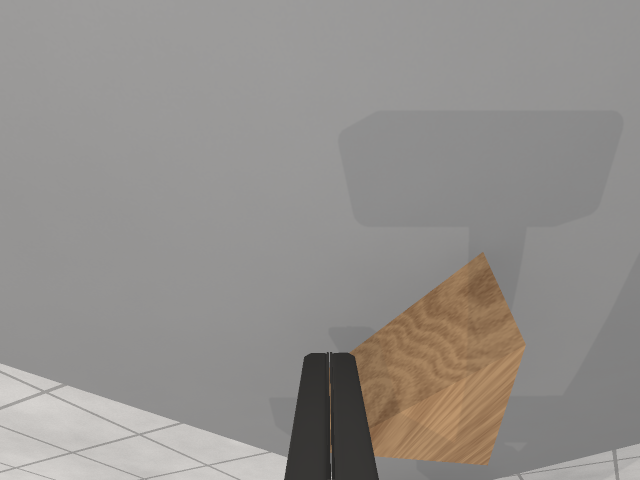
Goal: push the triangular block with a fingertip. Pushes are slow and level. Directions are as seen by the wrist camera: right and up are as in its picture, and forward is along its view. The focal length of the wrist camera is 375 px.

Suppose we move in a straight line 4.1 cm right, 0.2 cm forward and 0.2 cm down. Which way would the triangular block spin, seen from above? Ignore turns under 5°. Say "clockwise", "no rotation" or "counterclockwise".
clockwise
